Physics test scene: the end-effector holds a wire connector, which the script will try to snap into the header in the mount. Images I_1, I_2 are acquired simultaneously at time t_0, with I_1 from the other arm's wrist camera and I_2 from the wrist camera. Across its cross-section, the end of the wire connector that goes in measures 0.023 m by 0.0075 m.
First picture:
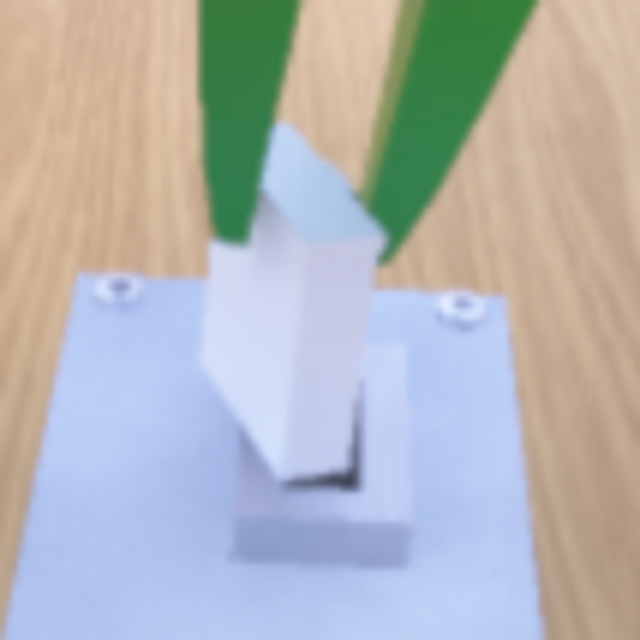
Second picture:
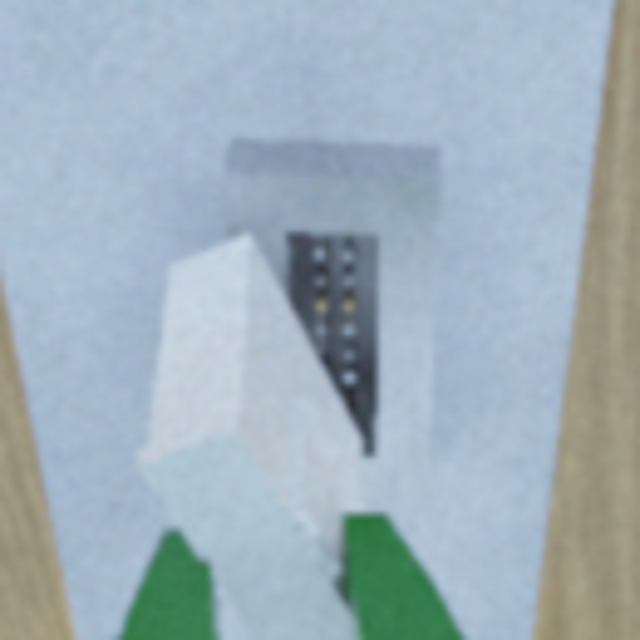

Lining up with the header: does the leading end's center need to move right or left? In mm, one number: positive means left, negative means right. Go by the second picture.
-5.6

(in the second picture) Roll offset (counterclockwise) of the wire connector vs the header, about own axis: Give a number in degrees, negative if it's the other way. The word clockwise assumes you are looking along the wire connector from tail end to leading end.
+24

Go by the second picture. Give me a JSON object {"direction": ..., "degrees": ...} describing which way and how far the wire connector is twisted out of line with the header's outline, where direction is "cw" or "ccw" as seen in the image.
{"direction": "ccw", "degrees": 24}

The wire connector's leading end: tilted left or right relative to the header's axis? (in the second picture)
left

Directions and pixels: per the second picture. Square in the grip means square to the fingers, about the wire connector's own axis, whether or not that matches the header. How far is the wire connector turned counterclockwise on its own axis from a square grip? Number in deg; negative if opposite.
+22

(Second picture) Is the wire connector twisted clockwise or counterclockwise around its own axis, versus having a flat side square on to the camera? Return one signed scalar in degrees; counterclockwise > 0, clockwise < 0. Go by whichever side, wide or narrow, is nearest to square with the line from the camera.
+28
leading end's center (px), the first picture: x=271, y=416
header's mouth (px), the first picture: x=325, y=424
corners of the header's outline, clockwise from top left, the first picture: x=290, y=362, x=362, y=366, x=362, y=491, x=284, y=487
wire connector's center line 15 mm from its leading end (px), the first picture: x=284, y=295
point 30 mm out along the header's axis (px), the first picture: x=342, y=175
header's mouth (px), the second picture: x=334, y=352
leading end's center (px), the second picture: x=271, y=355
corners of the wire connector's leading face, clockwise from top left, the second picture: x=171, y=263, x=250, y=231, x=361, y=438, x=289, y=463
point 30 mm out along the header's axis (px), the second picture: x=320, y=578
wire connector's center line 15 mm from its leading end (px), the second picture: x=267, y=458
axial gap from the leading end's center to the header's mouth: 0.7 mm
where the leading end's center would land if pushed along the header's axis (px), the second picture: x=272, y=351
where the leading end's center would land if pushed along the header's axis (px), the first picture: x=271, y=421

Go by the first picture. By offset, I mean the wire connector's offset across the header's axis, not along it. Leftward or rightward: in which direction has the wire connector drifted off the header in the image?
Leftward

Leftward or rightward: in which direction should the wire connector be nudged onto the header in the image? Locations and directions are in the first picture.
Rightward
